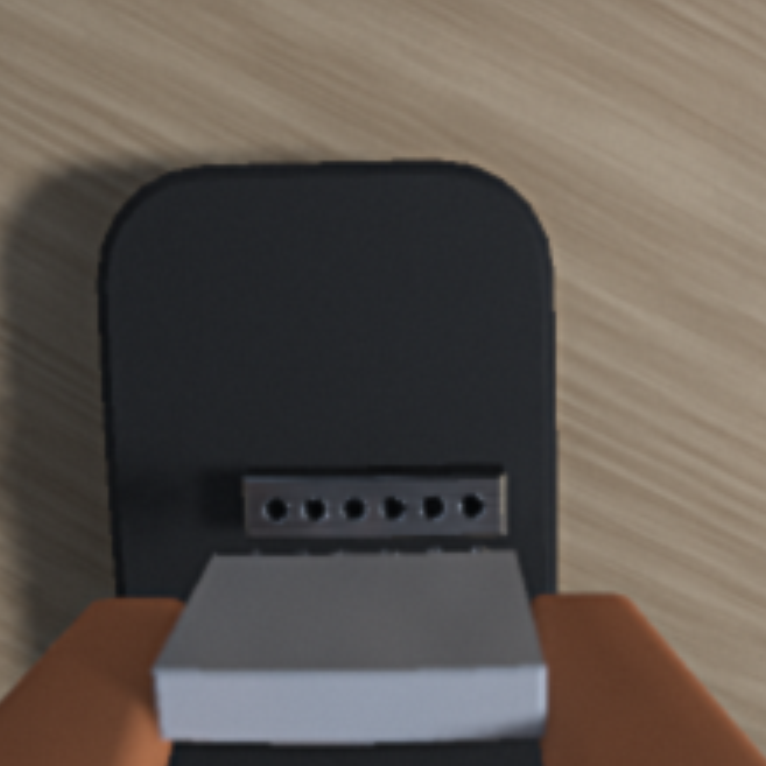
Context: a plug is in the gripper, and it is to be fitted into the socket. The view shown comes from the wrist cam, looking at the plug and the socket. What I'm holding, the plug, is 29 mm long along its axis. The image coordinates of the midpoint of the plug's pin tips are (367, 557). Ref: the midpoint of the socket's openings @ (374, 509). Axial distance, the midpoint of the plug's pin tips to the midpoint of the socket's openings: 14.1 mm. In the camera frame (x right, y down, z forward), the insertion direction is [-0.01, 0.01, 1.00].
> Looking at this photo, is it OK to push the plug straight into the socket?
Yes. It's lined up and straight, so push it straight in.
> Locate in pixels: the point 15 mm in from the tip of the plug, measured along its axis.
(359, 624)
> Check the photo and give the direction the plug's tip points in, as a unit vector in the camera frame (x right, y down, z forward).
[-0.02, 0.01, 1.00]
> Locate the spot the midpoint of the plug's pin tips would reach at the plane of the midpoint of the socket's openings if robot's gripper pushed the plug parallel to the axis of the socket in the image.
(374, 509)
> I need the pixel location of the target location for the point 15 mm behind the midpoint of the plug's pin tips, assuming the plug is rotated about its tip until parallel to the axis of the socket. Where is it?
(358, 624)
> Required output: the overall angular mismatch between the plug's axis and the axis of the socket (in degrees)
0.2
